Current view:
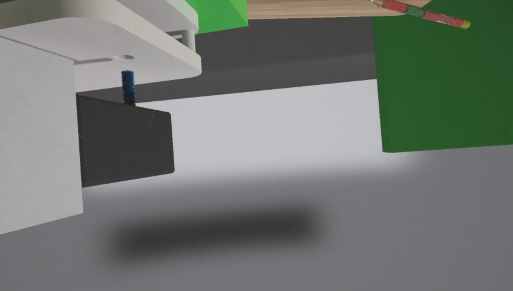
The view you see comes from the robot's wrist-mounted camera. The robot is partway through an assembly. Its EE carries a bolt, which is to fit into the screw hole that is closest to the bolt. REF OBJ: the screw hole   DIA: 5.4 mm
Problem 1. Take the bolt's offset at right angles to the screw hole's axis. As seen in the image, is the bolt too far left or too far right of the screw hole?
Too far right
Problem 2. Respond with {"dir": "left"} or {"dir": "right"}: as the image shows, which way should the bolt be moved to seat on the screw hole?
{"dir": "left"}
